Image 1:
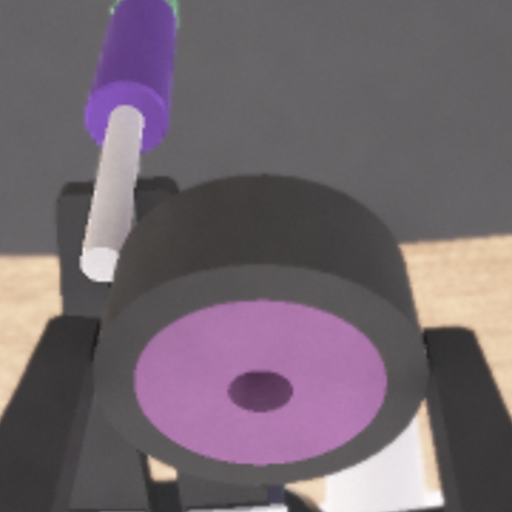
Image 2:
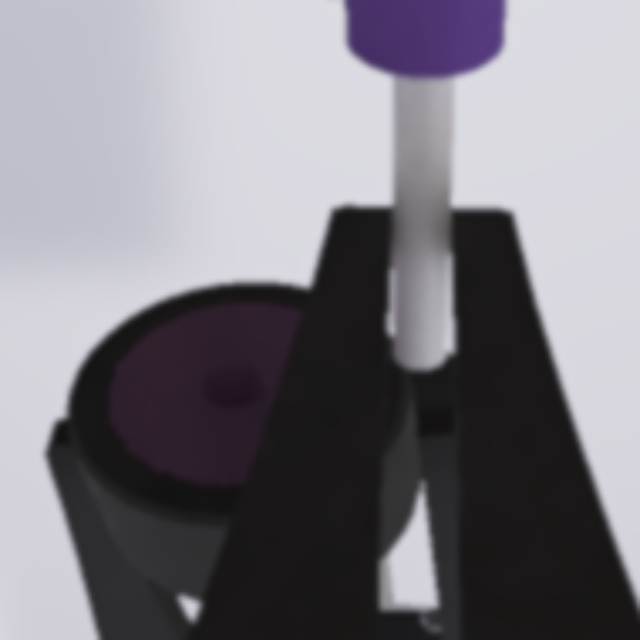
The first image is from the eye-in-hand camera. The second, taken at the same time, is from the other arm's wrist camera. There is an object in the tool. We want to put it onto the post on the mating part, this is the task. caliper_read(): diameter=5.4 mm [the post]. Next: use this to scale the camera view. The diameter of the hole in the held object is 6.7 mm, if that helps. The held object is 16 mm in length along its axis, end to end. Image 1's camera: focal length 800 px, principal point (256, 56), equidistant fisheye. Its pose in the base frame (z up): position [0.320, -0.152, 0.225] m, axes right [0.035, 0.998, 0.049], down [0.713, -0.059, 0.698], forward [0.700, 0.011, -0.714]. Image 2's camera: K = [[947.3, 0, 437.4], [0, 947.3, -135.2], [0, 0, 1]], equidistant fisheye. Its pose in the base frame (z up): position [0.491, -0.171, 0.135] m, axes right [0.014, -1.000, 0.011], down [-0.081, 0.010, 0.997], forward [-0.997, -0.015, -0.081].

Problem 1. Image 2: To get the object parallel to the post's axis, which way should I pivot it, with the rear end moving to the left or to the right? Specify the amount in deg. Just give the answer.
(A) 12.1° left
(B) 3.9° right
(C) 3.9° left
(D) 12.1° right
C

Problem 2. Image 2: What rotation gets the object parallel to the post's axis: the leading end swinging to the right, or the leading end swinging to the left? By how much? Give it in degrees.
right, 3.9°

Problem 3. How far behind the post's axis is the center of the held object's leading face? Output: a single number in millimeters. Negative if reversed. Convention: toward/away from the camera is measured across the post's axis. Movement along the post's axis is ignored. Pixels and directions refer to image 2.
-2.5

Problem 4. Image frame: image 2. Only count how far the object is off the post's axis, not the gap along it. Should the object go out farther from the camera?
Yes

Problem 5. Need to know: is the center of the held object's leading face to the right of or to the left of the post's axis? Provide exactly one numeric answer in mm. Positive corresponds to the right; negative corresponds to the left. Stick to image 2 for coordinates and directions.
-18.8

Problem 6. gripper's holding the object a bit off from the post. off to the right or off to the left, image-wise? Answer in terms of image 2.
to the left
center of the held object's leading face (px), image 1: (260, 292)
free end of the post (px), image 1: (103, 265)
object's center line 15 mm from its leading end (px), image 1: (260, 385)
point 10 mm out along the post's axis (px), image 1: (94, 322)
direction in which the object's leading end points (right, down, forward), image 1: [0.01, -0.42, 0.91]
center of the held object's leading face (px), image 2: (234, 384)
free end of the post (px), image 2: (420, 351)
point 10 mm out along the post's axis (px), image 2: (419, 414)
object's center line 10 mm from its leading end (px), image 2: (250, 446)
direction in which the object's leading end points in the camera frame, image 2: [-0.05, -0.96, -0.26]
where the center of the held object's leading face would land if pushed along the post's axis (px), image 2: (233, 375)
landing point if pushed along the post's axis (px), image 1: (260, 285)

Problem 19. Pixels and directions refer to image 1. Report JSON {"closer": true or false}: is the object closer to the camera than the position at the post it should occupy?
{"closer": false}
